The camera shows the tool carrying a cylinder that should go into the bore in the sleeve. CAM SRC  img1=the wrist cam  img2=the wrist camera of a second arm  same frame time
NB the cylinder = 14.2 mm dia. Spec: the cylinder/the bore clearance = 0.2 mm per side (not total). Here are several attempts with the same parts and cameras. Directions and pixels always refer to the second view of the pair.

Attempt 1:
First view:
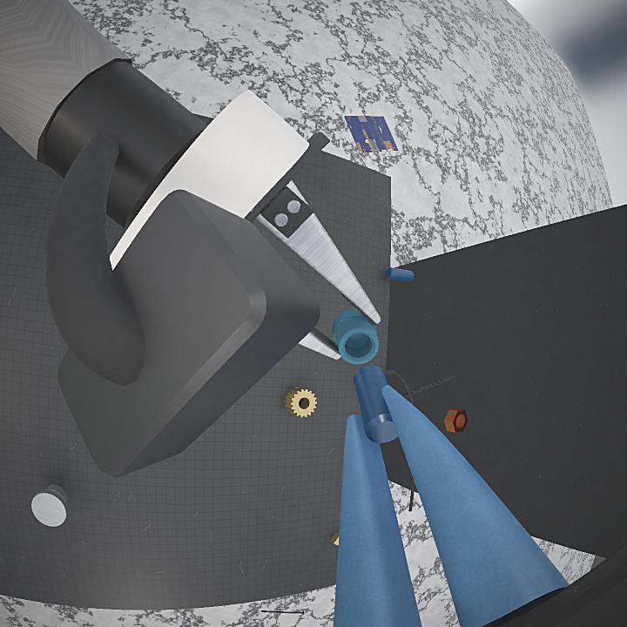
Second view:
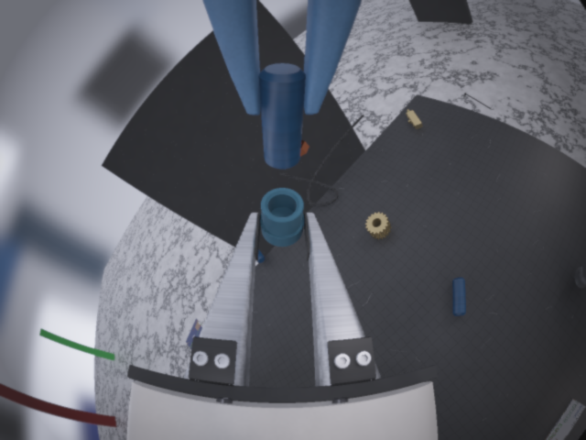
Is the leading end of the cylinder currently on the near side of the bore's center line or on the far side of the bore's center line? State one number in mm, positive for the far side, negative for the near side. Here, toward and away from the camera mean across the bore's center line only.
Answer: 0.0
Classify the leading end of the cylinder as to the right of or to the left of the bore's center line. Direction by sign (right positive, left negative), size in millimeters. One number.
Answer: 0.0
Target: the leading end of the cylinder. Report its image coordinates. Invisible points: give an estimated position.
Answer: (282, 160)
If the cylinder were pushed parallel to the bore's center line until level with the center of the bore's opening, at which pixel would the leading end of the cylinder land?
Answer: (282, 203)

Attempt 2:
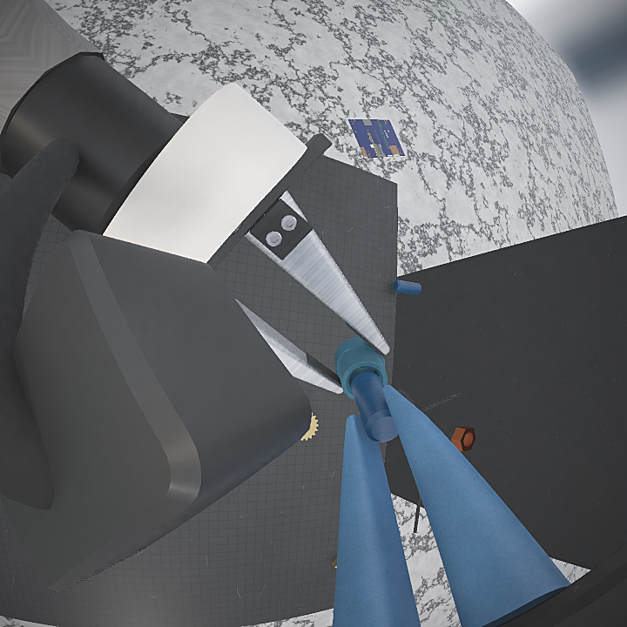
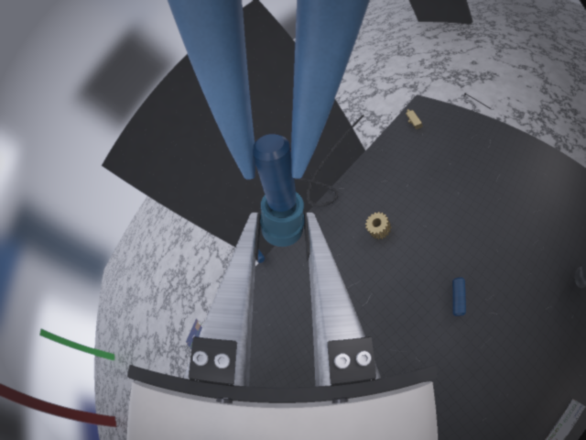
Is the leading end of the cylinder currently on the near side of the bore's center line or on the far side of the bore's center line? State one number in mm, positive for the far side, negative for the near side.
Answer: 0.0
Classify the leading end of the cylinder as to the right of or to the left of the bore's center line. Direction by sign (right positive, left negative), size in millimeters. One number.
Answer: 0.1
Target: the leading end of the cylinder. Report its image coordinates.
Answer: (282, 201)
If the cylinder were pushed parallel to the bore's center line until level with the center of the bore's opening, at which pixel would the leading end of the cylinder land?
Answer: (282, 203)

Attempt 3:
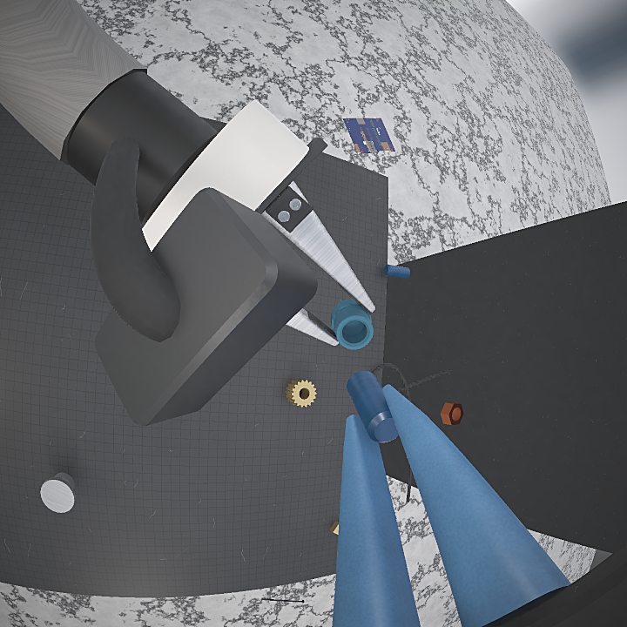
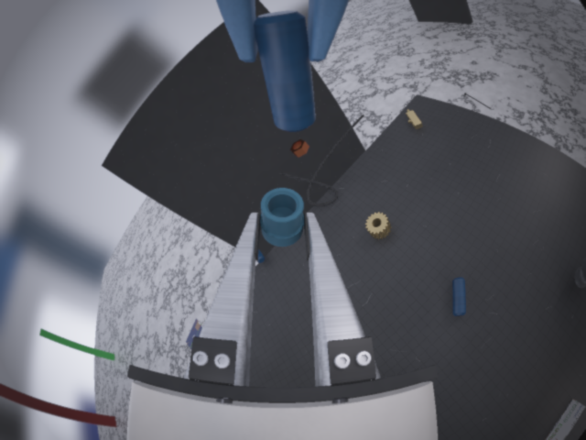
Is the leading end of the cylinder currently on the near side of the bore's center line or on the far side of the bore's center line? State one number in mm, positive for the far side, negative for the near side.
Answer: -0.3
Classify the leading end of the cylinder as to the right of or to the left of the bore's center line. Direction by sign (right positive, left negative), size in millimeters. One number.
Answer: 4.6
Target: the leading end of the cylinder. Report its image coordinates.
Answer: (295, 123)
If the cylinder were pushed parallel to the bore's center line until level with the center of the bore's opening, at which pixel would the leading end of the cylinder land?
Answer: (291, 204)
